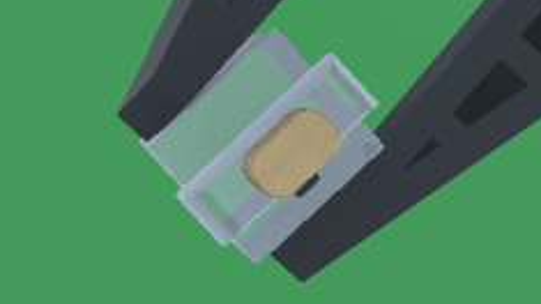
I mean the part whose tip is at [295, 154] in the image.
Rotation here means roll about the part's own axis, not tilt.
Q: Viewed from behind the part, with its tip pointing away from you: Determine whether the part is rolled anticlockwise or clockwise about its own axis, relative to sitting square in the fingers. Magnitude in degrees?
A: anticlockwise, 5°

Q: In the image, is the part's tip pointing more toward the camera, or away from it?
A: toward

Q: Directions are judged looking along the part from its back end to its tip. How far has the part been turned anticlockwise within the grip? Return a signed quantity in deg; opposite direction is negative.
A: 5
